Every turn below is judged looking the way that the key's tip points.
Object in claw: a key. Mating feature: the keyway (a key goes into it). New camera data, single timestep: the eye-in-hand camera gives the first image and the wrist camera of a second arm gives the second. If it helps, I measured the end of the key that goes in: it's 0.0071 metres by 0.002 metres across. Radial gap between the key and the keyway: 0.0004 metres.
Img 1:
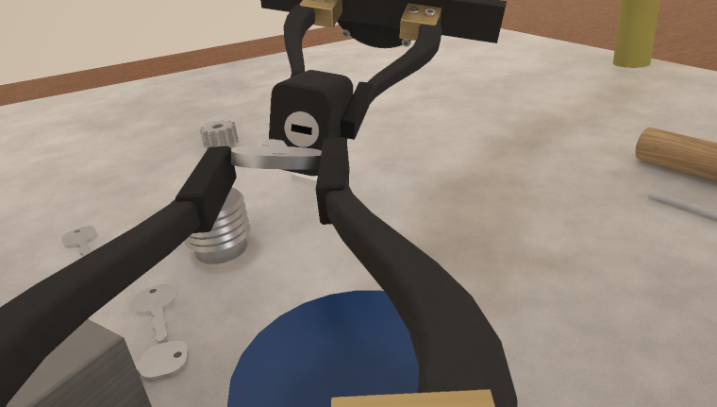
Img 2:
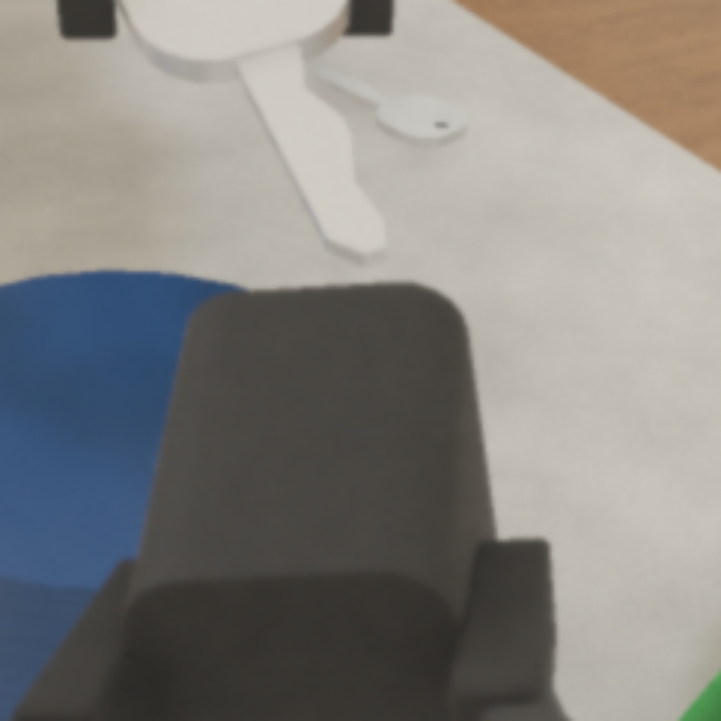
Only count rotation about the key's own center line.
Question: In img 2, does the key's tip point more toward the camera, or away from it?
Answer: Toward

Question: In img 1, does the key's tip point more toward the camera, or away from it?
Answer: Away

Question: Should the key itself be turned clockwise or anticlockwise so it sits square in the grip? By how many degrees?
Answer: Anticlockwise, 7°
